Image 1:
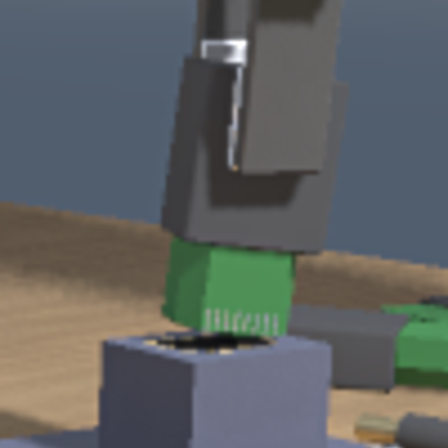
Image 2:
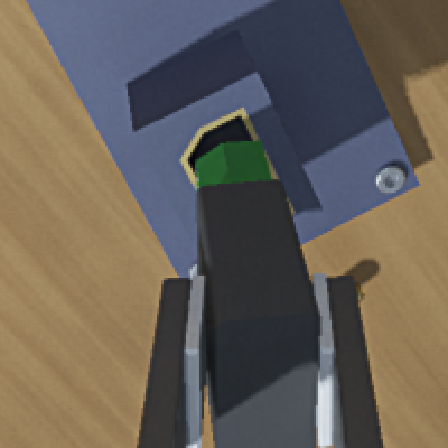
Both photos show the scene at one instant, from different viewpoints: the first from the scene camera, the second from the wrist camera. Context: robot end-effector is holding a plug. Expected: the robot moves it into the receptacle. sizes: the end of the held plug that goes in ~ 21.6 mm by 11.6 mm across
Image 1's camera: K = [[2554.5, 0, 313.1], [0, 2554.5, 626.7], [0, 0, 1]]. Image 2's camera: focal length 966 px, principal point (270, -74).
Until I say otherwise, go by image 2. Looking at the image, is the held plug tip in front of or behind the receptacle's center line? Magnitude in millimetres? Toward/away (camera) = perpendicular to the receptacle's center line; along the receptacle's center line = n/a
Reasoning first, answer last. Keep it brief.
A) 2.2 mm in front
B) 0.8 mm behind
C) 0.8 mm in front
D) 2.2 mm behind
Image 2: tip at (228, 193), receptacle at (234, 178)
Image 1: tip at (227, 327), receptacle at (217, 342)
Let g be the gap along the axis, d the offset away from image 2's camera, and s the offset to the right in image 2
s ≈ -1.8 mm
In image 2 it looks 2.2 mm out along the axis: 0.51 g + 0.86 d + 0.01 s = 2.2
In image 1 it looks 2.8 mm out along the axis: 0.98 g + 0.1 d + 0.14 s = 2.8
Solving: g = 3.0 mm, d = 0.8 mm
Answer: B

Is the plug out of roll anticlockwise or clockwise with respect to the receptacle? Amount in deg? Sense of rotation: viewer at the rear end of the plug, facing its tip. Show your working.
Across its tip, its midline runs from (196, 196) to (260, 191)
Matched to the receptacle, that would run from (199, 207) to (258, 180)
So it's rolled about 23° clockwise
Answer: Clockwise, 23°

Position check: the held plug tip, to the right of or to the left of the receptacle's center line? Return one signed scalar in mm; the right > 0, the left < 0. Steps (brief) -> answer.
Tip at (228, 193), receptacle at (234, 178)
Gap along the axis ≈ 3.0 mm
Pushed straight in, it lands at (226, 185)
Its miss has a component of 10.0 px to the left
Scale that way ≈ 5.55 px/mm
Offset = 10.0 / 5.55 = 1.8 mm
Answer: -1.8

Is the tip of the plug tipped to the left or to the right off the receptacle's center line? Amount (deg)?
Right, 4°

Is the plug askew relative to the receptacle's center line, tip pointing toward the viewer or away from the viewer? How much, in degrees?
Toward, 5°

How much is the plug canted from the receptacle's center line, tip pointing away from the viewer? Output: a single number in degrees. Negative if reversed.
-5
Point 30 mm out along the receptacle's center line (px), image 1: (225, 173)
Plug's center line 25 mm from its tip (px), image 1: (249, 188)
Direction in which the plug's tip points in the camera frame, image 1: [-0.16, 0.95, 0.28]
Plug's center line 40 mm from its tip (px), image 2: (261, 364)
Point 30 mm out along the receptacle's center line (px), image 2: (266, 276)
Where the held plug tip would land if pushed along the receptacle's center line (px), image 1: (227, 344)
